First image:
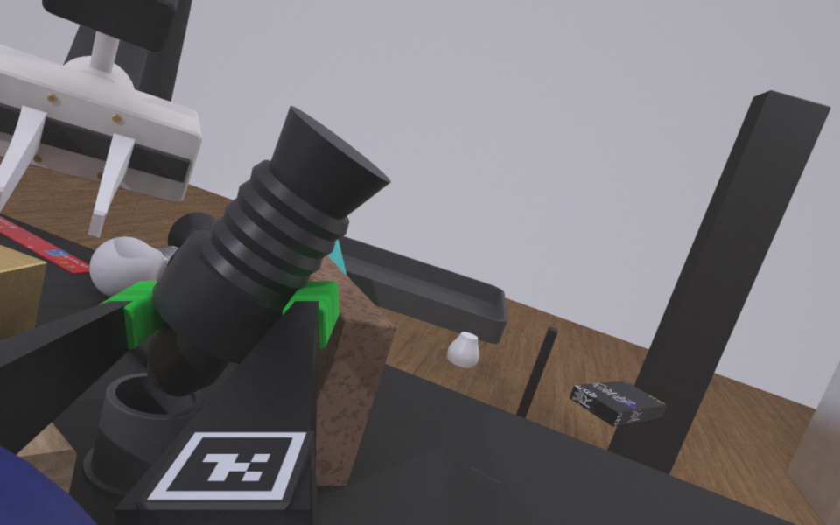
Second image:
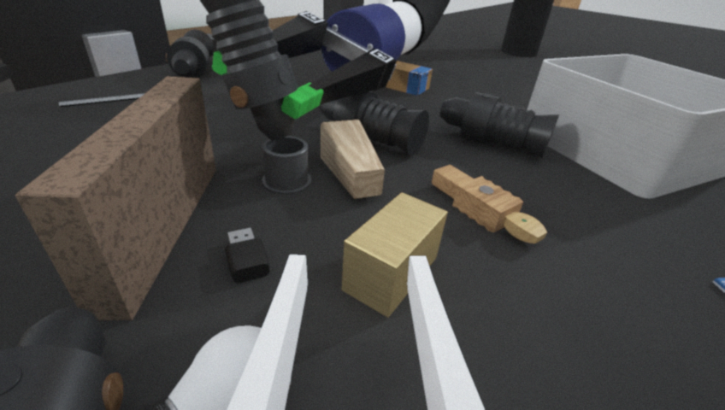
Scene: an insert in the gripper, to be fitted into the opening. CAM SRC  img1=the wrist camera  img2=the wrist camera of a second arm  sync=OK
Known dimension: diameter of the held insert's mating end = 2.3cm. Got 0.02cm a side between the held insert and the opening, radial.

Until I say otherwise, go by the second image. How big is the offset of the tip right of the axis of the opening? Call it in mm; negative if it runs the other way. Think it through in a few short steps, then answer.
Tip at (281,135), opening at (285,145)
Gap along the axis ≈ 5.8 mm
Pushed straight in, it lands at (281,144)
Its miss has a component of 3.4 px left
Scale that way ≈ 1.62 px/mm
Offset = 3.4 / 1.62 = 2.1 mm
So: -2.1
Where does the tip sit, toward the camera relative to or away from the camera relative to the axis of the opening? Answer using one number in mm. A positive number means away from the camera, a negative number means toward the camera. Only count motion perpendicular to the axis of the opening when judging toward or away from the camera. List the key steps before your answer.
The second image: tip at (281,135), opening at (285,145)
The first image: tip at (169,380), opening at (156,394)
Let g be the gap along the axis, d the offset away from the second image's camera, and s the offset to the right in the second image
s ≈ -2.1 mm
In the second image it looks 6.0 mm out along the axis: 0.89 g + 0.45 d = 6.0
In the first image it looks 4.6 mm out along the axis: 0.88 g - 0.45 d - 0.15 s = 4.6
Solving: g = 5.8 mm, d = 1.8 mm
So: 1.8
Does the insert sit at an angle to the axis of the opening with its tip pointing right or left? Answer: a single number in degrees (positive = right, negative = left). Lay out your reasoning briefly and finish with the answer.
Tip at (281,135)
50 mm back along its center line: (249,52)
If it were straight, that would be at (276,51)
The difference has a component of 26.9 px left
At about 1.85 px/mm, that's 26.9 / 1.85 = 14.5 mm
Its upper end leans asin(14.5 / 50) = 17° that way, so its tip points right
So: 17
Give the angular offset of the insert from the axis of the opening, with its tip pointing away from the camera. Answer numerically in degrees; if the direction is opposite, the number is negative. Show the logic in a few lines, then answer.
If it were straight, the insert would be seen about 65° from end-on
It's seen about 77° from end-on
Its upper end leans 77 - 65 = 12° away from the camera, so its tip points toward the camera
So: -12
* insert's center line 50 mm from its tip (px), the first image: (262,253)
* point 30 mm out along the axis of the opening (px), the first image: (178,305)
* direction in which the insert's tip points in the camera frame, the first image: [-0.61, 0.78, 0.15]
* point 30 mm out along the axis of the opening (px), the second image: (282,98)
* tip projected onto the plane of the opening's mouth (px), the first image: (165,397)
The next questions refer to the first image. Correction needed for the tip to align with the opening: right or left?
left
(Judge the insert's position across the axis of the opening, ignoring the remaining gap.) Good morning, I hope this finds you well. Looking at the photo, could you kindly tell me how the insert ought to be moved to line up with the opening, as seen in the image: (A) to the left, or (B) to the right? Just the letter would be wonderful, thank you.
A
